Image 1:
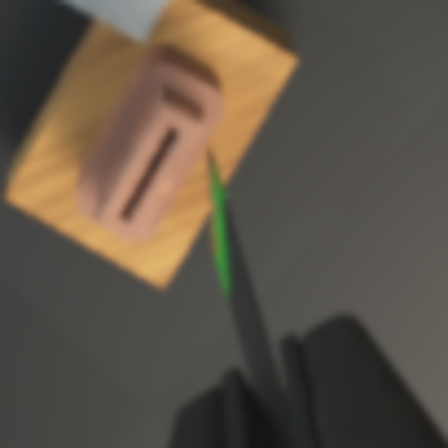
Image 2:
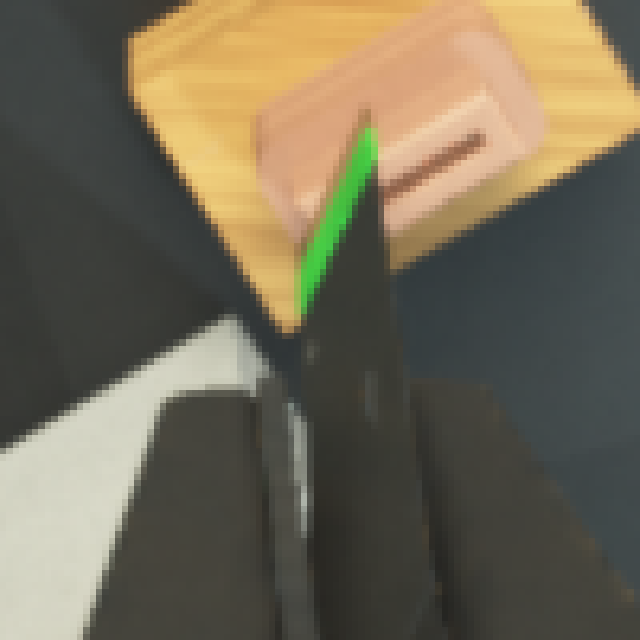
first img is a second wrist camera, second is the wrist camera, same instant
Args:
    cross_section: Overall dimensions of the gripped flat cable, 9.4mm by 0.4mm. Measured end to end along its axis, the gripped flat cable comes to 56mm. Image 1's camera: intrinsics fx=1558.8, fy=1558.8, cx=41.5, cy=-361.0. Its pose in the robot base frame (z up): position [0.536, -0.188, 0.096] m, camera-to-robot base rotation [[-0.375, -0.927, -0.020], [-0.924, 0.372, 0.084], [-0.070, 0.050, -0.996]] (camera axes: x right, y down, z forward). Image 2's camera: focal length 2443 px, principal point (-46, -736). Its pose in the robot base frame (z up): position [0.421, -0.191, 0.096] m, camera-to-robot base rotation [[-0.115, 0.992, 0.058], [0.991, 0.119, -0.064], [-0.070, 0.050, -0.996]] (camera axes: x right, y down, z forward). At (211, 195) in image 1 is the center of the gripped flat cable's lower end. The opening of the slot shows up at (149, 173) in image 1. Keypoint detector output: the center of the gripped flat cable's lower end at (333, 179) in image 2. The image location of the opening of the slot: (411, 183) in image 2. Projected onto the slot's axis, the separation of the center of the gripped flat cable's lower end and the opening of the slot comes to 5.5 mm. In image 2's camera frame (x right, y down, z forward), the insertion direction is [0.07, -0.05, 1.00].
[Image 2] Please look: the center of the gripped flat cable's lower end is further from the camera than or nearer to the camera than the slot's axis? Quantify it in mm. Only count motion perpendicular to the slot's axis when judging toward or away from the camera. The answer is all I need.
4 mm nearer
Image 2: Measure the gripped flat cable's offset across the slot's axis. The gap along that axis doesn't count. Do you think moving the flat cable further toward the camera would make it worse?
Yes
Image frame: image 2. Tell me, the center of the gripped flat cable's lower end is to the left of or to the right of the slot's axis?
Left
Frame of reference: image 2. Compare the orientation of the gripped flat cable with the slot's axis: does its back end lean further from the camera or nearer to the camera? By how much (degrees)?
6 deg nearer
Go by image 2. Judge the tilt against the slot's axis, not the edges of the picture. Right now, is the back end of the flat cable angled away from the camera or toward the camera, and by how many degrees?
Toward the camera, 6 degrees
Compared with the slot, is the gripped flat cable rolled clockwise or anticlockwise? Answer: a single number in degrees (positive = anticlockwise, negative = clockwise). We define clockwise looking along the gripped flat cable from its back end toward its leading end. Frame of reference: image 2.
33
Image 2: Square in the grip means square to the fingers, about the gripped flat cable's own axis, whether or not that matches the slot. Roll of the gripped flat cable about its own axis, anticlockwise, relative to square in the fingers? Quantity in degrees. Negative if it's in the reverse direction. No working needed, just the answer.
-29
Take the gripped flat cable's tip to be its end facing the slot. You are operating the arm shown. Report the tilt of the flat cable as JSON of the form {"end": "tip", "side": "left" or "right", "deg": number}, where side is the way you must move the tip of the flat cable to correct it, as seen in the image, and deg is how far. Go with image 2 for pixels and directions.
{"end": "tip", "side": "left", "deg": 2}
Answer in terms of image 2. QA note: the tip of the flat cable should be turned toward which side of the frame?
Left
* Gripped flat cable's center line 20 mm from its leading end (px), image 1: (244, 311)
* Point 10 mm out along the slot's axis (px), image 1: (149, 217)
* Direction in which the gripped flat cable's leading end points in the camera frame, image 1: [-0.02, -0.10, 0.99]
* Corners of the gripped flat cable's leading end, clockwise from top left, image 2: (364, 104), (370, 108), (302, 254), (296, 250)
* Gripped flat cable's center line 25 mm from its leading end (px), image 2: (347, 351)
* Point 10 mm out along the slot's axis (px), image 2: (431, 258)
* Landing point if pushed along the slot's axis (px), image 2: (325, 141)
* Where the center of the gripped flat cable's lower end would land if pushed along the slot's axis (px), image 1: (209, 172)
